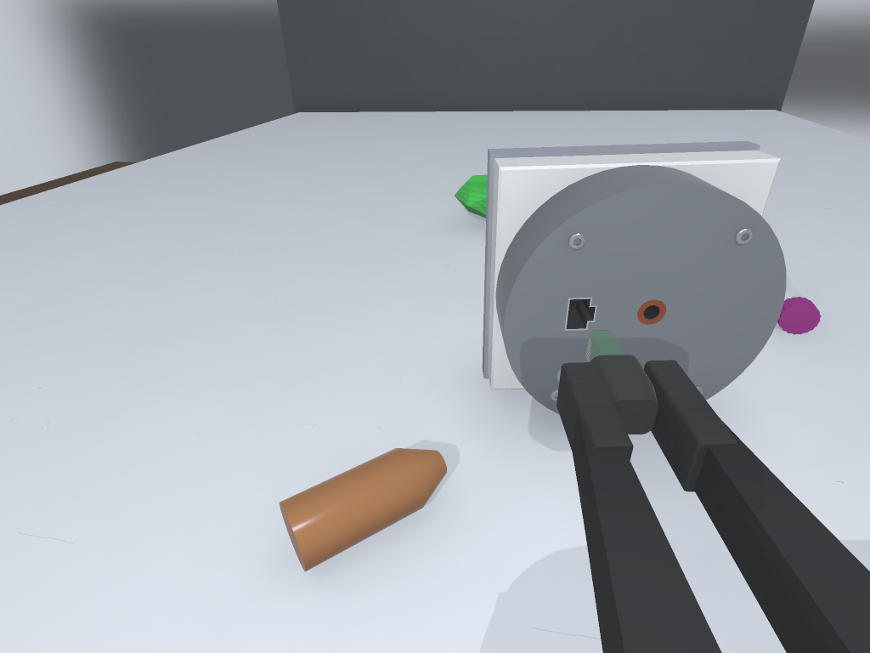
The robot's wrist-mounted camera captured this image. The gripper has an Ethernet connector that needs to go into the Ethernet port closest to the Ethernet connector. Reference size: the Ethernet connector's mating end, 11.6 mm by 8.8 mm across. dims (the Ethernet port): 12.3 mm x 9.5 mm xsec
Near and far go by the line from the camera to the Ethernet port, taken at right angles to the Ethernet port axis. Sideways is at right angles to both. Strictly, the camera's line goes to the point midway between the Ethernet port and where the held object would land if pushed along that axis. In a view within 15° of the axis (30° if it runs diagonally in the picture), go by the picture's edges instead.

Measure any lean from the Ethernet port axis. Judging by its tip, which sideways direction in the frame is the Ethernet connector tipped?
Right

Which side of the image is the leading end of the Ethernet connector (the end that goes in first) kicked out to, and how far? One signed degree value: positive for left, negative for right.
-2°

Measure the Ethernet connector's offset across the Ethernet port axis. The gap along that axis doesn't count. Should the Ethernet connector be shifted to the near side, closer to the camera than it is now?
No

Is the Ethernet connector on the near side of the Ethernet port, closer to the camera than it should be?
Yes

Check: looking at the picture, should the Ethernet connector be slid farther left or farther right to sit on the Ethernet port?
Farther left

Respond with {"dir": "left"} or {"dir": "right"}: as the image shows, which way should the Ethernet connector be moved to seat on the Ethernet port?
{"dir": "left"}

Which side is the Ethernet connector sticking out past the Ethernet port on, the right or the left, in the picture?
right
